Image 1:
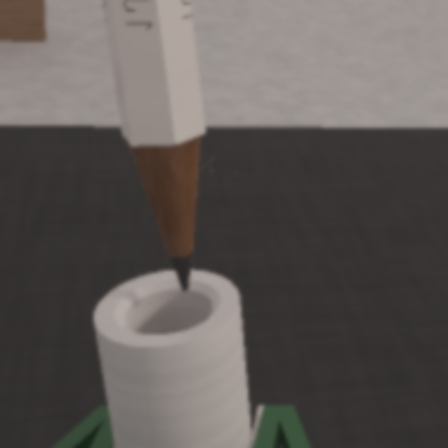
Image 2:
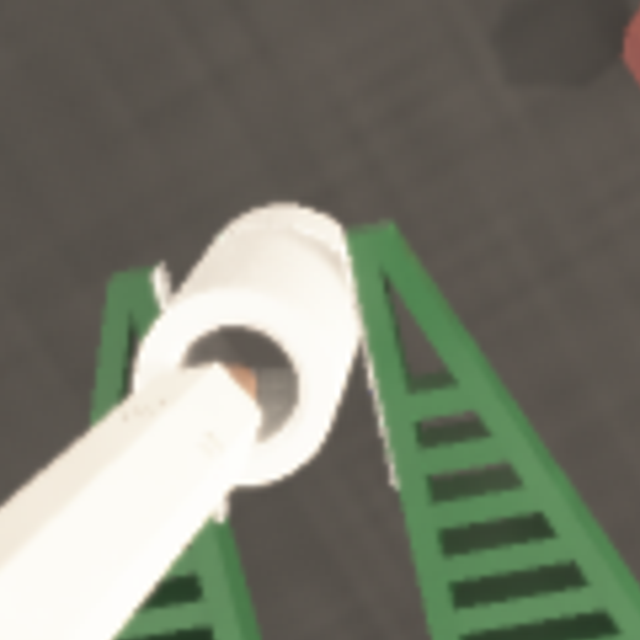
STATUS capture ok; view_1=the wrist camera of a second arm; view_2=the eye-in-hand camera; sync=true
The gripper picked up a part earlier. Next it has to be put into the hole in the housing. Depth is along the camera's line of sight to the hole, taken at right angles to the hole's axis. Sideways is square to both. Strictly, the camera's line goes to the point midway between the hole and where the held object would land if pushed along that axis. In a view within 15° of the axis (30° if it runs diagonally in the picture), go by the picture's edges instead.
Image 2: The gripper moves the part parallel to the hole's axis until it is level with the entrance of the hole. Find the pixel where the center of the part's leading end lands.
(251, 366)
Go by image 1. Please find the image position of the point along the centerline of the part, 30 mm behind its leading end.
(155, 69)
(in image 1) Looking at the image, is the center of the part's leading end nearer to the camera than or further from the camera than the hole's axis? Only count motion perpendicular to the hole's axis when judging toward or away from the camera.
further
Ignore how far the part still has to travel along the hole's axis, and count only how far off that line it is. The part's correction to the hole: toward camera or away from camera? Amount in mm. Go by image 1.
Toward camera, 1 mm.
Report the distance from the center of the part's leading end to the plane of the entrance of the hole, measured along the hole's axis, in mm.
1 mm
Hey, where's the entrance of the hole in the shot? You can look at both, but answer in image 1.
(168, 305)
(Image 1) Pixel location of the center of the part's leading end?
(185, 289)
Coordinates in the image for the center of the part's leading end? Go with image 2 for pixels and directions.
(249, 370)
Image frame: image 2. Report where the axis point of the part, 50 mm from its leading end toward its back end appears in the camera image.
(113, 513)
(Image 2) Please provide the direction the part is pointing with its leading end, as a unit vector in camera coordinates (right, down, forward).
[0.08, -0.28, 0.96]
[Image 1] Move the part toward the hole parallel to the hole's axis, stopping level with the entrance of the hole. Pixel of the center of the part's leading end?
(186, 298)
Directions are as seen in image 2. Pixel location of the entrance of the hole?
(235, 389)
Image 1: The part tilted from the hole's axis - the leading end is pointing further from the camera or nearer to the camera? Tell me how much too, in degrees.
nearer, 5°
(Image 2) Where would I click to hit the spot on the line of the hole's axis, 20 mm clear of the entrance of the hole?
(202, 453)
